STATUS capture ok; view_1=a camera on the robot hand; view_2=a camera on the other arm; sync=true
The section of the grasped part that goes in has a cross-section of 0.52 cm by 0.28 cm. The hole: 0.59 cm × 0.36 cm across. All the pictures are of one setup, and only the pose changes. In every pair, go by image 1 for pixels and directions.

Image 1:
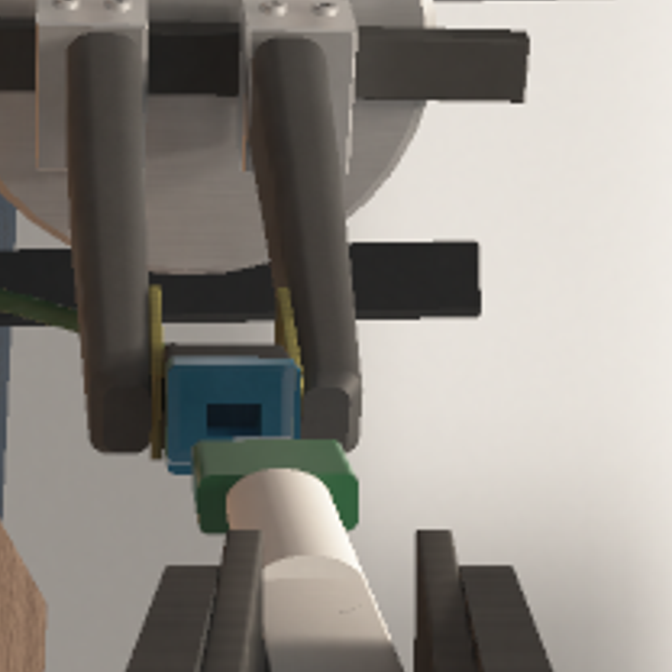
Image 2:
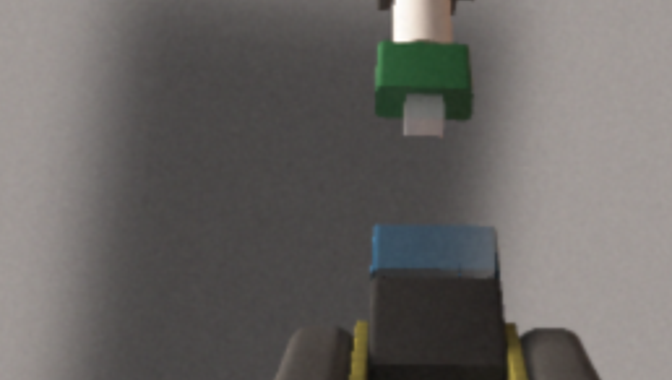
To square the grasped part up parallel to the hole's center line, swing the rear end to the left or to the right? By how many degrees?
0°
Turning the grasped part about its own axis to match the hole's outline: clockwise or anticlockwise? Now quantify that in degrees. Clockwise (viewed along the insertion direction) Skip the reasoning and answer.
clockwise, 1°
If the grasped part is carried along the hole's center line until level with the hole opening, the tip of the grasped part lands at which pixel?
[243, 412]

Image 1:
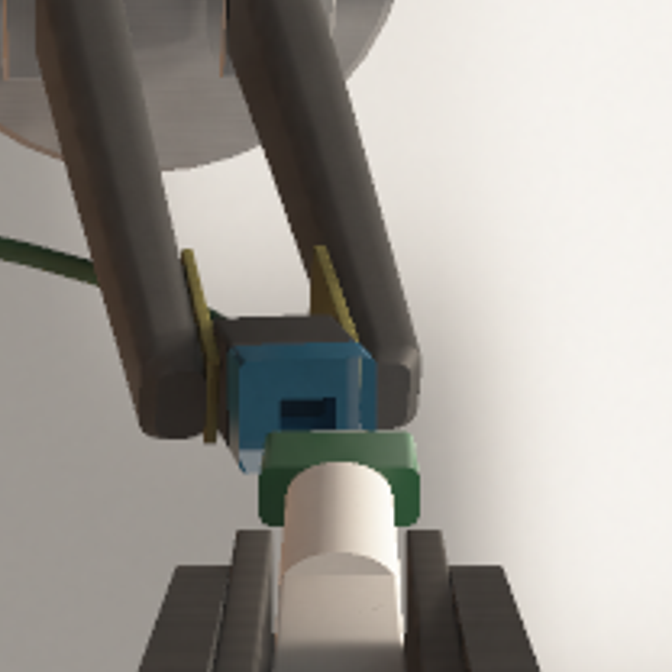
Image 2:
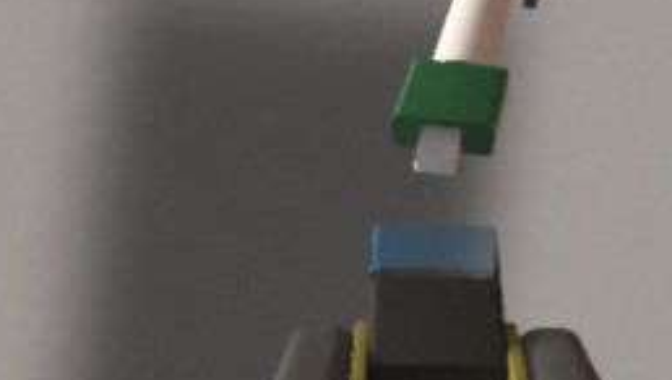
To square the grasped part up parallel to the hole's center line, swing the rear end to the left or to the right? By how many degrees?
right, 11°
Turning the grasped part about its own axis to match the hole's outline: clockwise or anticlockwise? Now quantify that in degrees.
0°
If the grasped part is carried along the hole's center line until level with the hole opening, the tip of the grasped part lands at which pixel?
[305, 399]
